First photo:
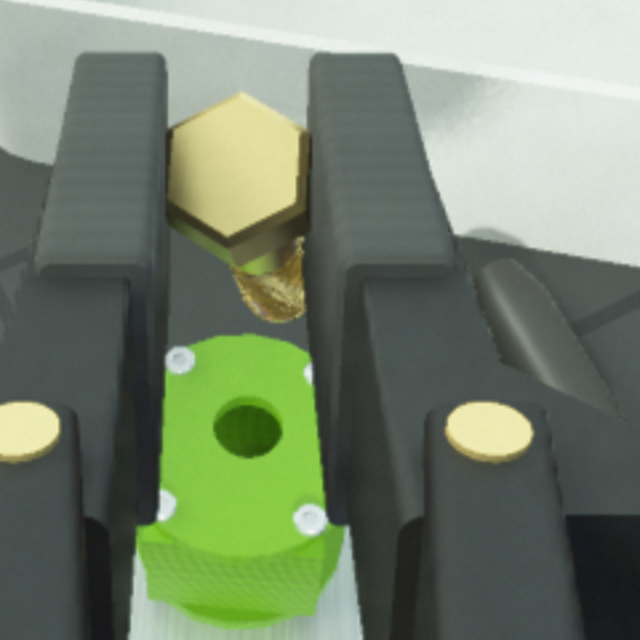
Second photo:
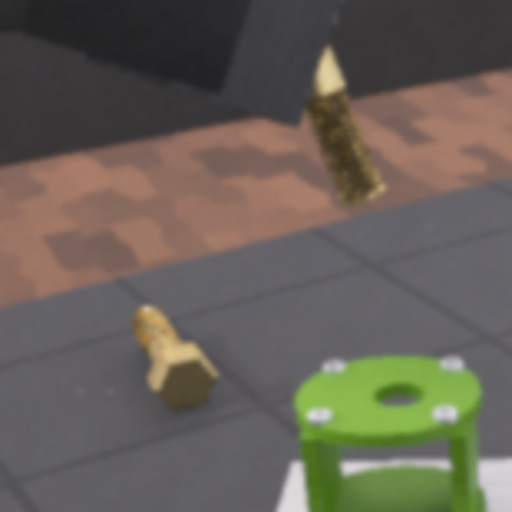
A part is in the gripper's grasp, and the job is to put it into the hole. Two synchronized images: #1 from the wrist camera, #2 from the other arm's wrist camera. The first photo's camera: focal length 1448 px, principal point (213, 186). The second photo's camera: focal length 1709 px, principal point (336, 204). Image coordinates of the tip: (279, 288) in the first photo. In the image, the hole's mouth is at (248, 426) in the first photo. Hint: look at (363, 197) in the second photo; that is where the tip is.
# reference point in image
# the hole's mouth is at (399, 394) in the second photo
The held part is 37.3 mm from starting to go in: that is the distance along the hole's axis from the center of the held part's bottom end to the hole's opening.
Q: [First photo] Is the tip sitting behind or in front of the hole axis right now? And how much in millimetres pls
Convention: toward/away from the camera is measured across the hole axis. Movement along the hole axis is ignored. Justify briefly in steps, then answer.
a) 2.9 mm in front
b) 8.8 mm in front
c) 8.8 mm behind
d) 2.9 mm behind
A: The first photo: tip at (279, 288), hole at (248, 426)
The second photo: tip at (363, 197), hole at (399, 394)
Let g be the gap along the axis, d the offset away from the first photo's camera, and s the offset to the right in the first photo
s ≈ 2.9 mm
In the first photo it looks 14.9 mm out along the axis: 0.47 g + 0.88 d - 0.01 s = 14.9
In the second photo it looks 32.4 mm out along the axis: 0.9 g - 0.04 d - 0.44 s = 32.4
Solving: g = 37.3 mm, d = -2.9 mm
So: a

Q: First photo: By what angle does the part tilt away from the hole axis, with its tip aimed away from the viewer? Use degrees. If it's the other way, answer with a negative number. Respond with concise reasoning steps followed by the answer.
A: If it were straight, the part would be seen about 34° from end-on
It's seen about 17° from end-on
Its top leans 34 - 17 = 17° toward the viewer, so its tip points away from the viewer
So: 17

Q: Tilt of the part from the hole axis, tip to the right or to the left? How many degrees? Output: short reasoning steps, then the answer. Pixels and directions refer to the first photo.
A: Tip at (279, 288)
30 mm back along its center line: (244, 196)
If it were straight, that would be at (291, 108)
The difference has a component of 42.0 px to the left
At about 11.01 px/mm, that's 42.0 / 11.01 = 3.8 mm
Its top leans asin(3.8 / 30) = 7° that way, so its tip points to the right
So: Right, 7°
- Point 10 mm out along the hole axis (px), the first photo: (249, 388)
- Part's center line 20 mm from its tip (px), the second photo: (317, 84)
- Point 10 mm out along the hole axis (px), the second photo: (394, 341)
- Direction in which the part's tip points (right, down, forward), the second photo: [0.37, 0.91, 0.16]
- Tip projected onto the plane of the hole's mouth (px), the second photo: (380, 403)
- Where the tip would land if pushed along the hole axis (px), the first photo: (269, 448)

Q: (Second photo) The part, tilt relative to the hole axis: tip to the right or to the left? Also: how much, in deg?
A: Right, 17°

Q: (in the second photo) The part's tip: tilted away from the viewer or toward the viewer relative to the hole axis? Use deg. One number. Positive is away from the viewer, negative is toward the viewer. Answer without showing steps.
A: -9

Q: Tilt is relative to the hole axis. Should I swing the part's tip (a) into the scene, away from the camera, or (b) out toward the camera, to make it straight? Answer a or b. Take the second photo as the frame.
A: a
